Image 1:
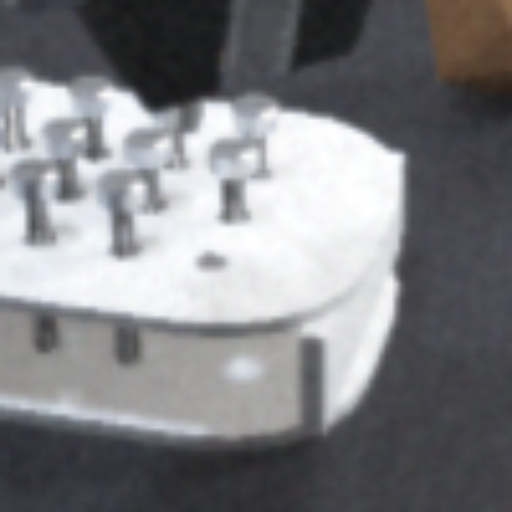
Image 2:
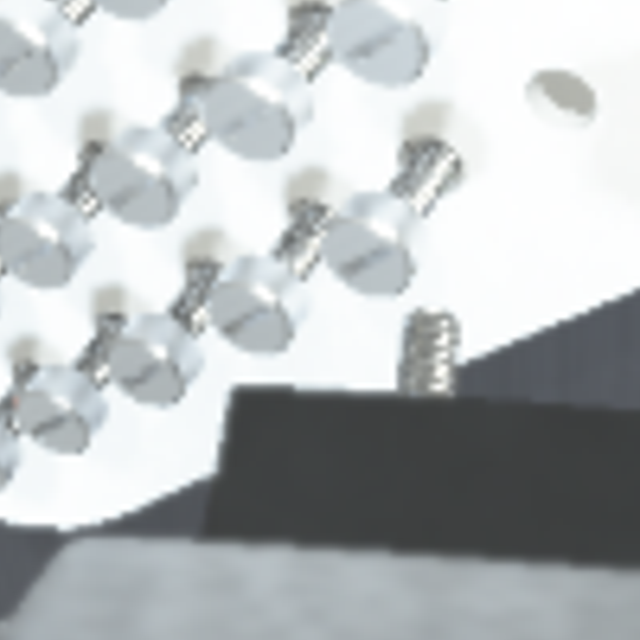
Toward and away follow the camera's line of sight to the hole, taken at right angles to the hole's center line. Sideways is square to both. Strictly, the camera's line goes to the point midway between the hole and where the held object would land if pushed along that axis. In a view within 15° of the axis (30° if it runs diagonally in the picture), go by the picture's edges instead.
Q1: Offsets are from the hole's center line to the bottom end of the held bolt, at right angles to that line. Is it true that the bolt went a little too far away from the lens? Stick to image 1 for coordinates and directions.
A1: No

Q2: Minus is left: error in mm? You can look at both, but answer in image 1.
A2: -2.0 mm

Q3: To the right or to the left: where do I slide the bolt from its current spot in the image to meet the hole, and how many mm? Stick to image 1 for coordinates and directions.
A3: To the right, 2.0 mm

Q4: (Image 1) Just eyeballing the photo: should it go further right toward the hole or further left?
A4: It should go further right.

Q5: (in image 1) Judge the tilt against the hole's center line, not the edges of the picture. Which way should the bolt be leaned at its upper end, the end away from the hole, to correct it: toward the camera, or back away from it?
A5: Back away from it

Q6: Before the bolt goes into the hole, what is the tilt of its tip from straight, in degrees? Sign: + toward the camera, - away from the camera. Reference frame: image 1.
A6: -18°

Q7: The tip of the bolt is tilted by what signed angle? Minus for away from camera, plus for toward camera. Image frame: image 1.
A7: -18°
